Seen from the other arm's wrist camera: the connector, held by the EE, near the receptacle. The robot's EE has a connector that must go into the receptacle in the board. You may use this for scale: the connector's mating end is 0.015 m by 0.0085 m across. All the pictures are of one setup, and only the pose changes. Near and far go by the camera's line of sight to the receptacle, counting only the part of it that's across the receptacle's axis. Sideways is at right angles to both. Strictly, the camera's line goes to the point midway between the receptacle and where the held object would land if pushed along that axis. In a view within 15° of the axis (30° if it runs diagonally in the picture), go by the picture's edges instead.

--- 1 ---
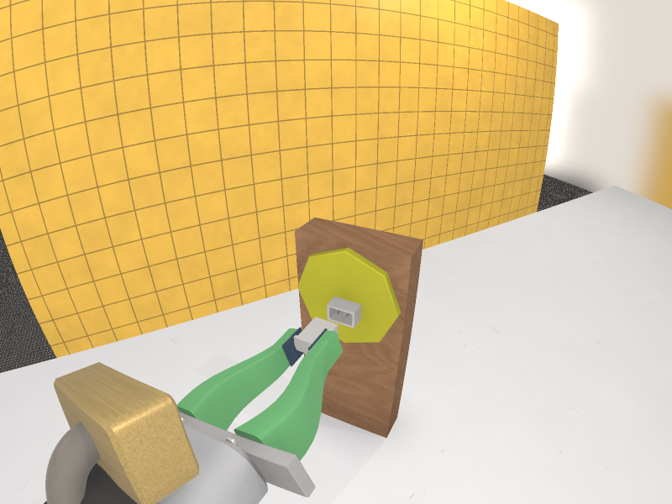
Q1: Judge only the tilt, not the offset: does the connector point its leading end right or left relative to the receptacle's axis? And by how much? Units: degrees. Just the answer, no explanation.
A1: 0 degrees

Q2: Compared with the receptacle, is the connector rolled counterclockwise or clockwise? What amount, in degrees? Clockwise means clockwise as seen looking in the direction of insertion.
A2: 1 degree clockwise

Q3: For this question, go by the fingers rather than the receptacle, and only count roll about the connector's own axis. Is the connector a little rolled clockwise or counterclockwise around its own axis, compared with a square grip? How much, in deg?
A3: 19 degrees clockwise
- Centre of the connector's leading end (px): [326, 325]
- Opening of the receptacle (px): [340, 316]
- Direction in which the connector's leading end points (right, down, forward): [0.47, -0.42, 0.78]

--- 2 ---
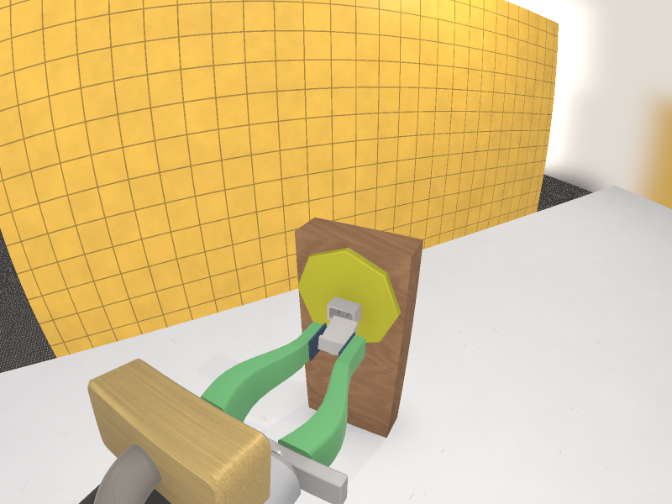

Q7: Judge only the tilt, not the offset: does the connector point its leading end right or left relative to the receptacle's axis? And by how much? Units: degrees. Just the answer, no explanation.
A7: 7 degrees left

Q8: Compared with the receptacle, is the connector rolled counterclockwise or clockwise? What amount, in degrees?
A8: 6 degrees clockwise

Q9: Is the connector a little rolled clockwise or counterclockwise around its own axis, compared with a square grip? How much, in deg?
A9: 6 degrees clockwise

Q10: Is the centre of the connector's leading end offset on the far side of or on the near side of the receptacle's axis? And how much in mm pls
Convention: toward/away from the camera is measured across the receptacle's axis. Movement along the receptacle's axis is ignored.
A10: 2.6 mm to the near side
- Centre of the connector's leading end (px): [345, 323]
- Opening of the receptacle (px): [340, 316]
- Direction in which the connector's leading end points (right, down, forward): [0.33, -0.45, 0.83]

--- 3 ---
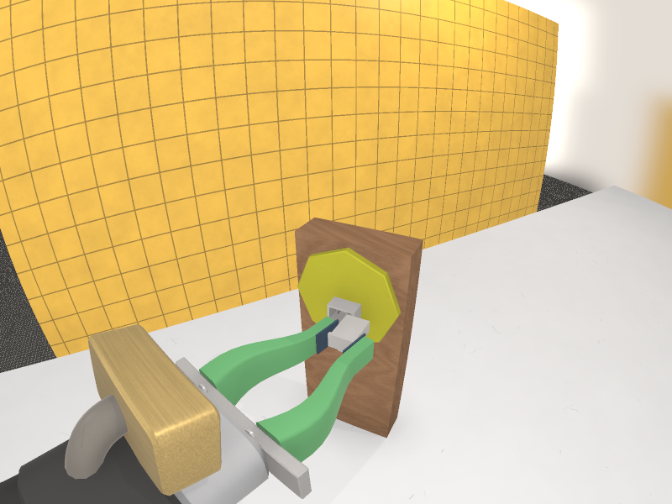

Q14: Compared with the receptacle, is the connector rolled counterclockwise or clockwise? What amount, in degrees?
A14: 0 degrees

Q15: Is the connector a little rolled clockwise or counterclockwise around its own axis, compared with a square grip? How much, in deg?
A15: 0 degrees
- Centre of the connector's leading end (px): [357, 323]
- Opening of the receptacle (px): [340, 316]
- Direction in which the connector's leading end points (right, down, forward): [0.47, -0.40, 0.79]

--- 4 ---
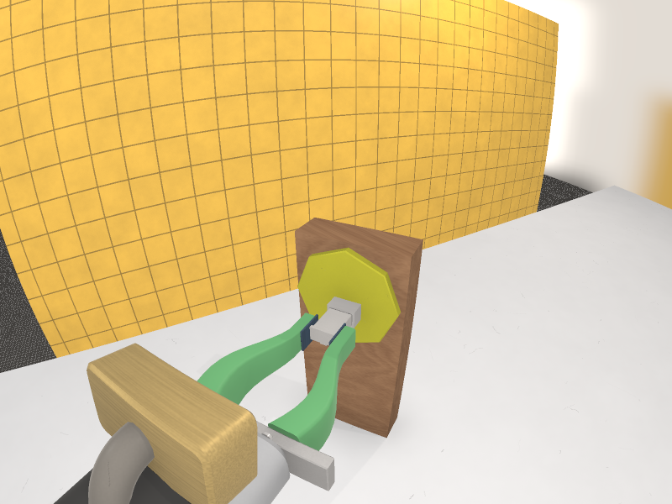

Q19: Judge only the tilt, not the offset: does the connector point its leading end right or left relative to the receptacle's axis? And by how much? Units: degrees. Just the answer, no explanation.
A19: 0 degrees

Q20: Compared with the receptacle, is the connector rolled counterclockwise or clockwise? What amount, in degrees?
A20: 0 degrees

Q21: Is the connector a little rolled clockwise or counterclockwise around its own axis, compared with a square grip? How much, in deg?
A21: 0 degrees
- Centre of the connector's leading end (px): [340, 316]
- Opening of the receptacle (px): [340, 316]
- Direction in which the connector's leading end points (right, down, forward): [0.47, -0.41, 0.78]

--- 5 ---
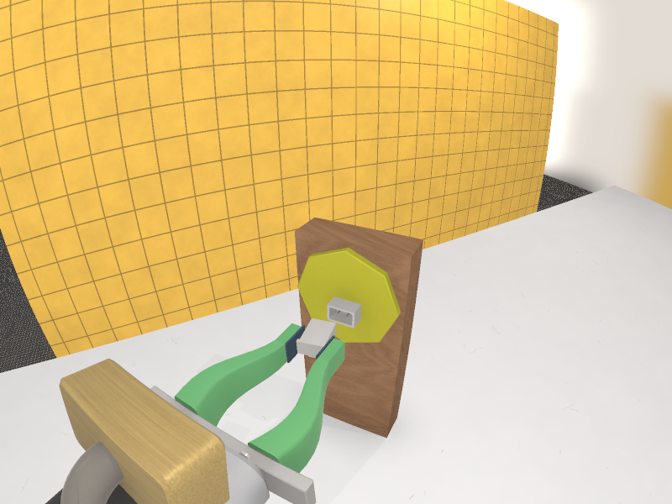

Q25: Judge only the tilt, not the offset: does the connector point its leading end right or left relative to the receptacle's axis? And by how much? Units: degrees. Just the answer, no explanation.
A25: 9 degrees left

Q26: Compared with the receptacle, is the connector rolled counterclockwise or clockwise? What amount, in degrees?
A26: 0 degrees

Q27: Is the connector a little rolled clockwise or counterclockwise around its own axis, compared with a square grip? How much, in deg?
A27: 0 degrees

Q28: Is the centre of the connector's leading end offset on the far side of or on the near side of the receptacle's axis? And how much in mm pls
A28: 2.3 mm to the far side
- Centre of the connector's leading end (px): [323, 325]
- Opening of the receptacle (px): [340, 316]
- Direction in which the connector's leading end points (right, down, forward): [0.30, -0.46, 0.83]
